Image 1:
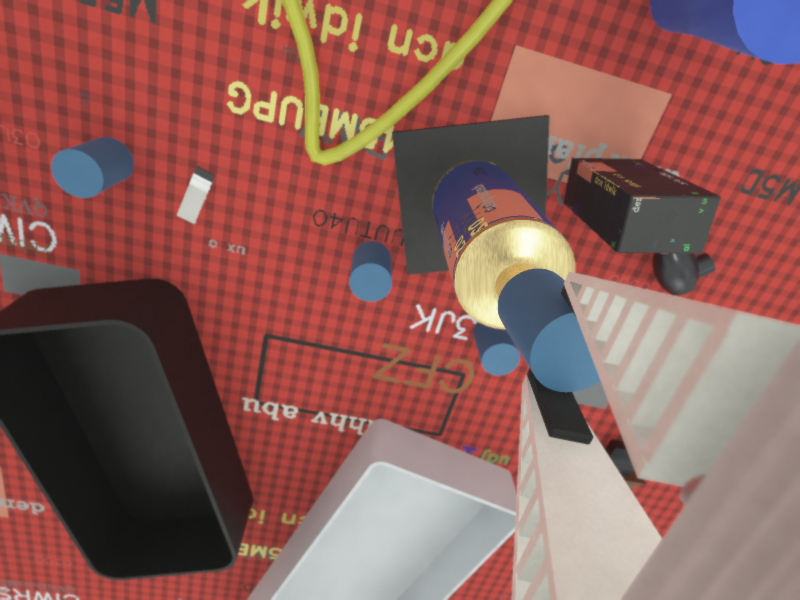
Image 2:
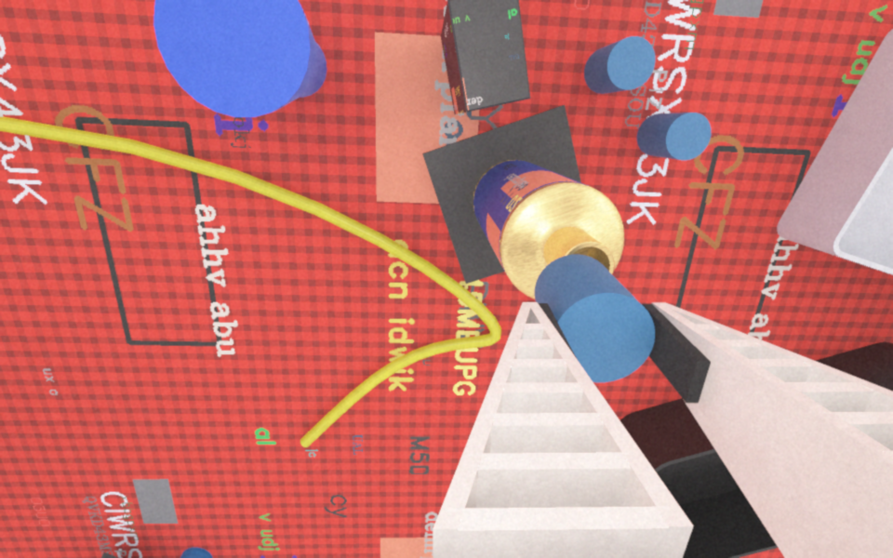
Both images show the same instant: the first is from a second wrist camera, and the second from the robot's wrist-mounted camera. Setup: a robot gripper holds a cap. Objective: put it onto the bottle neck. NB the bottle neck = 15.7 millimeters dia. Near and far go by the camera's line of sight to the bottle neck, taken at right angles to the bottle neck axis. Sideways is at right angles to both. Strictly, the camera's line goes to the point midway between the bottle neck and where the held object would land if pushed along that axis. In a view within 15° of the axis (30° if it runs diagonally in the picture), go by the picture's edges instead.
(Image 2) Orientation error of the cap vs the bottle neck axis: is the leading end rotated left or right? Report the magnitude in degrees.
Right, 6°
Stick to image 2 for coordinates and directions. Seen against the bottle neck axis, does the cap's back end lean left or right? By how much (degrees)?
Left, 6°
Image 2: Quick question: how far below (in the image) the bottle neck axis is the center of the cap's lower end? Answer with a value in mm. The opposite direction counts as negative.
4.1
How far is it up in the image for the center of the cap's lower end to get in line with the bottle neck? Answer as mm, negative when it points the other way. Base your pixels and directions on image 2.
4.1
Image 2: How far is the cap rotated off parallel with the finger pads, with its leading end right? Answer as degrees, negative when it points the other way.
5
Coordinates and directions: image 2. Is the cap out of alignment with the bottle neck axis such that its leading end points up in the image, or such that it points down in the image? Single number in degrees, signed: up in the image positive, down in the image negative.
-1
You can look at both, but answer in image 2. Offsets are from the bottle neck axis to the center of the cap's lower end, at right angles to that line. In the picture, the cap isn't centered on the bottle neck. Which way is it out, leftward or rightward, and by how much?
Leftward, 6.0 mm
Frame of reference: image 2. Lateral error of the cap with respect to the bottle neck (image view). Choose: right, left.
Left
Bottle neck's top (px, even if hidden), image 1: (533, 311)
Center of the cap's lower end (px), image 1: (533, 302)
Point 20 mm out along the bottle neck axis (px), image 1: (553, 349)
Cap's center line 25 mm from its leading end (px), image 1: (567, 344)
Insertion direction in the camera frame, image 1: [-0.04, -0.47, 0.88]
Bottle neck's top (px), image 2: (587, 268)
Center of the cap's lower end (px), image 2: (572, 290)
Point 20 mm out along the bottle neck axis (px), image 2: (616, 295)
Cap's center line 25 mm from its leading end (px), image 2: (597, 330)
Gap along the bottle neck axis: 6.6 mm
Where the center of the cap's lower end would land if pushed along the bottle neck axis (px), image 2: (565, 282)
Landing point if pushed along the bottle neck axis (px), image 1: (527, 292)
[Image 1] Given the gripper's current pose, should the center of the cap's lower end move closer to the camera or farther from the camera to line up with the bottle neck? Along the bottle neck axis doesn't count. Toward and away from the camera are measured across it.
Farther
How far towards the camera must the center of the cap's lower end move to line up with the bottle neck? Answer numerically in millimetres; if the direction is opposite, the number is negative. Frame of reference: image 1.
-7.2
